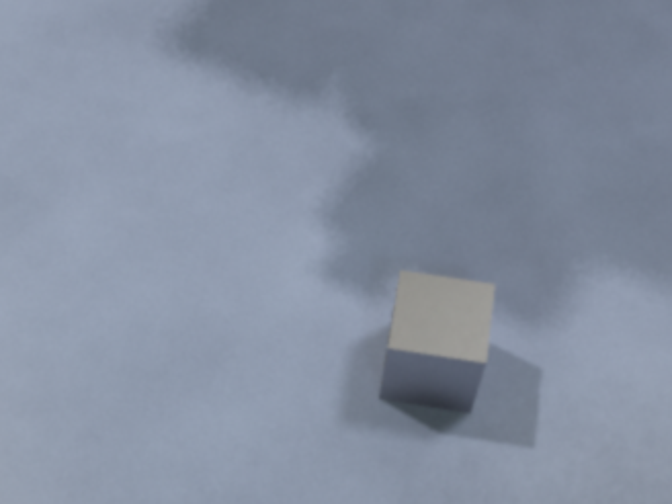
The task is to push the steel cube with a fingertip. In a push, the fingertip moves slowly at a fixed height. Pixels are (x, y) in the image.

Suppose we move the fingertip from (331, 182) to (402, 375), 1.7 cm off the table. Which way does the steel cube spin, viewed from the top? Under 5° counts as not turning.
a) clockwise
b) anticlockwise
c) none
b
